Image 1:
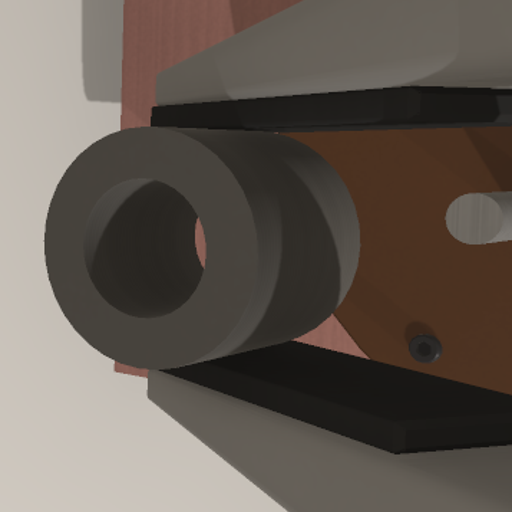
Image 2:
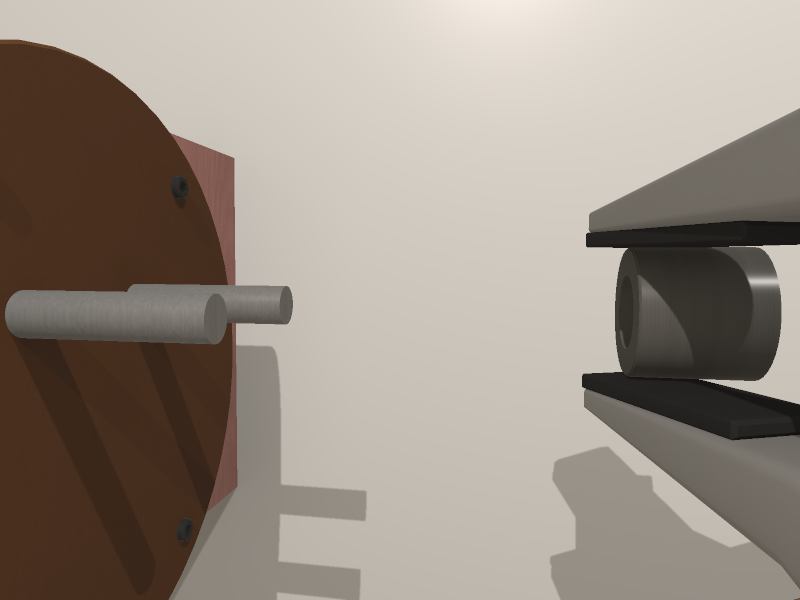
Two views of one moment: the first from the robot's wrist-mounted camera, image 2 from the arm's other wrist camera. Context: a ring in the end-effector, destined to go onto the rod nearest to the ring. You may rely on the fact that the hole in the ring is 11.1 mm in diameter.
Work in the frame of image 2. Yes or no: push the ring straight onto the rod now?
Yes. It's lined up and straight, so push it straight on.
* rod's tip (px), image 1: (473, 218)
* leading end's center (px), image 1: (251, 237)
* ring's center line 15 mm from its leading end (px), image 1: (157, 246)
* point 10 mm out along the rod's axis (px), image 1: (442, 221)
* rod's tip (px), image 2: (286, 305)
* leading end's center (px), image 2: (625, 311)
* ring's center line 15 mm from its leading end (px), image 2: (734, 313)
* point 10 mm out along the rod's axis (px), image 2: (346, 306)
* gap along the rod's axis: 52.7 mm
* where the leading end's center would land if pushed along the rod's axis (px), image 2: (288, 305)
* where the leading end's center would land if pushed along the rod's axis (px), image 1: (467, 218)
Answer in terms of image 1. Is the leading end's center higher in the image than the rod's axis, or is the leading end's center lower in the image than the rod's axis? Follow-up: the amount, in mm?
higher, 0.1 mm
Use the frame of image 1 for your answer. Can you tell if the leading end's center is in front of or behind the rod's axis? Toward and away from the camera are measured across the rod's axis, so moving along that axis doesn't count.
behind
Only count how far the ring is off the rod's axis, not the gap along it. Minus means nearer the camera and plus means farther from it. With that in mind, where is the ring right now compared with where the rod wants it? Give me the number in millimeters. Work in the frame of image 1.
+0.7 mm
